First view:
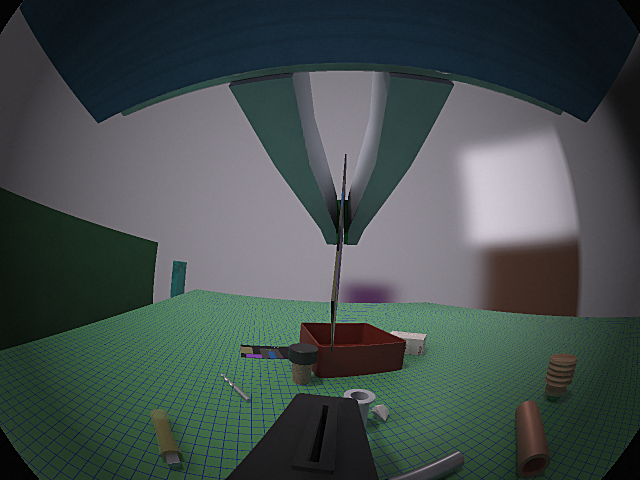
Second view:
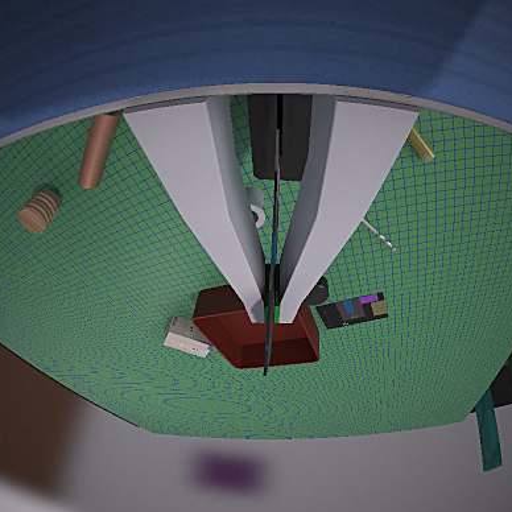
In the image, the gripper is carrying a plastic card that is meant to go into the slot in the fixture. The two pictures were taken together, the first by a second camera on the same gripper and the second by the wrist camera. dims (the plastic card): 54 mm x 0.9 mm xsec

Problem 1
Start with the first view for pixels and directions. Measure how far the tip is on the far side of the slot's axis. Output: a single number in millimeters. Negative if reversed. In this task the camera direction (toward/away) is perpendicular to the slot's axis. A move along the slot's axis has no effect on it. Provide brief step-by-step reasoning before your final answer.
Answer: The first view: tip at (331, 333), slot at (322, 425)
The second view: tip at (278, 164), slot at (279, 116)
Let g be the gap along the axis, d the offset away from the first view's camera, and s the offset to the right in the first view
s ≈ -0.2 mm
In the first view it looks 34.6 mm out along the axis: 0.92 g + 0.39 d = 34.6
In the second view it looks 21.4 mm out along the axis: 0.53 g + 0.85 d + 0.06 s = 21.4
Solving: g = 36.6 mm, d = 2.4 mm
So: 2.4
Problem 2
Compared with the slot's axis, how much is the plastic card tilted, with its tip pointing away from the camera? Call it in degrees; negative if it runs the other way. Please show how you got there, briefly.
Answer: If it were straight, the plastic card would be seen about 89° from end-on
It's seen about 109° from end-on
Its tail end leans 109 - 89 = 20° farther from the camera, so its tip points closer to the camera
So: -20
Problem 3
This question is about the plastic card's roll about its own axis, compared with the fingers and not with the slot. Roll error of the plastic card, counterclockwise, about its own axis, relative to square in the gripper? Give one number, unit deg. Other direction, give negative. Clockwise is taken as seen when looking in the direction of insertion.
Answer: 1
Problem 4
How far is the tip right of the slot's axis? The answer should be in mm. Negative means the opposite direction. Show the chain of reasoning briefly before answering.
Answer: Tip at (331, 333), slot at (322, 425)
Gap along the axis ≈ 36.5 mm
Pushed straight in, it lands at (321, 422)
Its miss has a component of 0.6 px left
Scale that way ≈ 2.72 px/mm
Offset = 0.6 / 2.72 = 0.2 mm
So: -0.2
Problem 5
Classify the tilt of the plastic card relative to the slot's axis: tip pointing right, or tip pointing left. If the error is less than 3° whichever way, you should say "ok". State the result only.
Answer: ok
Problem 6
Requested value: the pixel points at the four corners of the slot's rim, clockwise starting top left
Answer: (323, 403), (328, 404), (318, 461), (309, 460)
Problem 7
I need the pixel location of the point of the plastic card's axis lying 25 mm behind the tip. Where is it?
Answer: (337, 278)
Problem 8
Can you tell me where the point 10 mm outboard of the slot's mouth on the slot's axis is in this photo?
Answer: (324, 401)
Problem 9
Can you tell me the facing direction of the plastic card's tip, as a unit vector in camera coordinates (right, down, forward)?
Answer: [-0.12, 0.71, -0.69]
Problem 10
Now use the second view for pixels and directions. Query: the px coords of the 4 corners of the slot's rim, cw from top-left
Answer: (276, 69), (282, 69), (281, 156), (277, 156)
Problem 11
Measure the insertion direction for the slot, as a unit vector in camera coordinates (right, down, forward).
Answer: [0.10, -0.91, 0.39]
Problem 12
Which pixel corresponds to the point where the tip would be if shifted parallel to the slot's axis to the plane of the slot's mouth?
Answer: (280, 121)
